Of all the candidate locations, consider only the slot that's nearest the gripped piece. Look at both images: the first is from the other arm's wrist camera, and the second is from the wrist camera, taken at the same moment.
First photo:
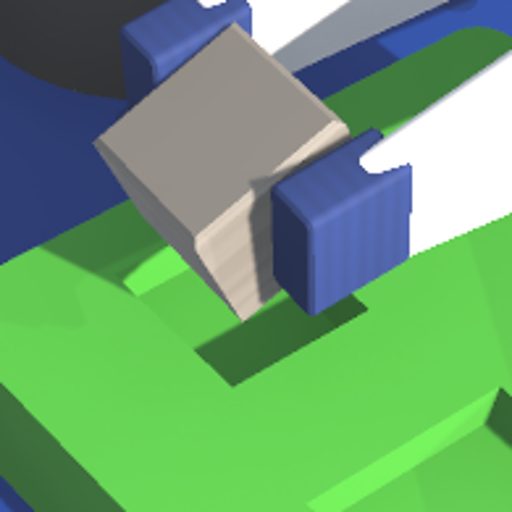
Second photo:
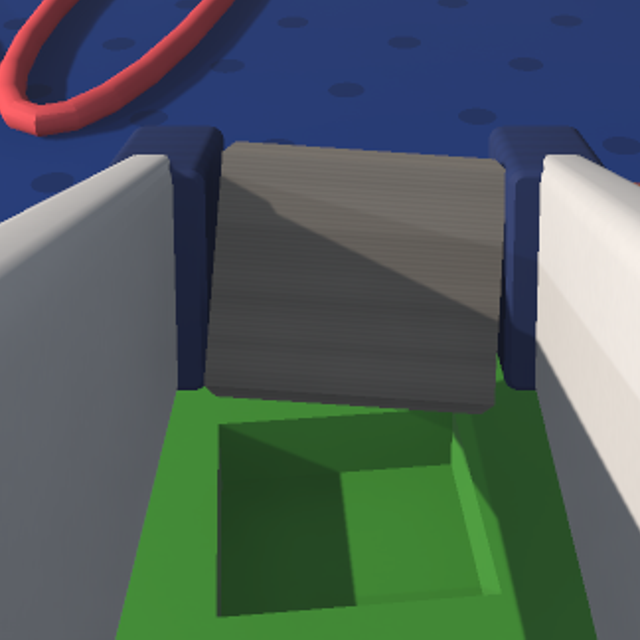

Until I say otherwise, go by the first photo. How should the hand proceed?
Swing the gripped piece's top 23° right and 18° farther from the camera, pivoting on its bottom. Turn it 6° counterclockwise, as seen from its top. Move the gripped piece 0.0006 m left and 0.0007 m closer to the camera. Then slide it straight in.
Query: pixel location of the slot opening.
(241, 291)
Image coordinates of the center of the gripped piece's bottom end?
(262, 213)
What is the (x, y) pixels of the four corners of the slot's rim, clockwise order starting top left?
(114, 274), (249, 202), (369, 309), (232, 387)
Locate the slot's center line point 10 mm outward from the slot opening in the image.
(252, 239)
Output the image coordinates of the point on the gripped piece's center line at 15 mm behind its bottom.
(226, 152)
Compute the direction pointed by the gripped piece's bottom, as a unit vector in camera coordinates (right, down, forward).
[0.42, 0.41, 0.81]
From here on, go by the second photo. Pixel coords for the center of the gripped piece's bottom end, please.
(347, 383)
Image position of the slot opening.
(347, 501)
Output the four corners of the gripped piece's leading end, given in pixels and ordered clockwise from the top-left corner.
(237, 358), (454, 372), (480, 414), (215, 396)
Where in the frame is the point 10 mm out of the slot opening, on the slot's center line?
(346, 415)
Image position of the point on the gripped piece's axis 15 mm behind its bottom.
(358, 213)
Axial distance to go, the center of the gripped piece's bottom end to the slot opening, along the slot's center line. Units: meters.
0.0143 m
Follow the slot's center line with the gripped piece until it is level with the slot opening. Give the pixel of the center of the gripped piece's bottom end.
(348, 508)
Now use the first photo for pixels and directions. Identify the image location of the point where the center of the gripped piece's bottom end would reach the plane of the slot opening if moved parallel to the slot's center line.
(246, 288)
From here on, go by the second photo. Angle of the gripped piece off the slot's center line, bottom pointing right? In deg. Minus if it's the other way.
-5
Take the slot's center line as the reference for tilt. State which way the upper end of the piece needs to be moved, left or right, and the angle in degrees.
Left, 5 degrees
